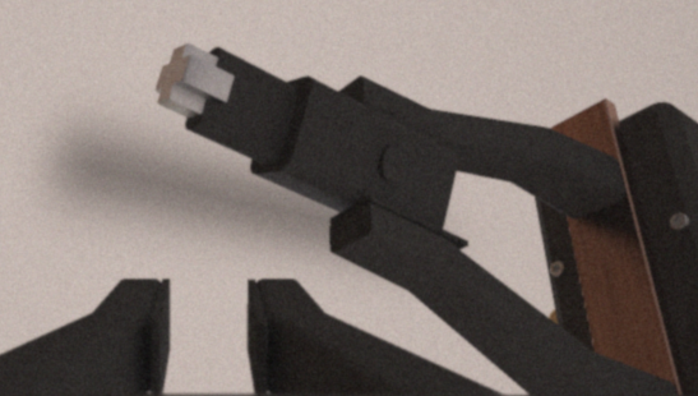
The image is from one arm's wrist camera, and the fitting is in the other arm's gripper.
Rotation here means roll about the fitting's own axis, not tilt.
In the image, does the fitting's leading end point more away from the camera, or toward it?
Toward

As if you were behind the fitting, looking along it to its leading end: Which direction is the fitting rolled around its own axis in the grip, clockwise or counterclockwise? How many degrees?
Counterclockwise, 23 degrees

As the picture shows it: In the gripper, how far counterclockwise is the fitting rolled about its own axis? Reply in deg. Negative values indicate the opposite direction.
-23

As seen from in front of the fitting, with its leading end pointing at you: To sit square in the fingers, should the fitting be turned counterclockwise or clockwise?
Counterclockwise
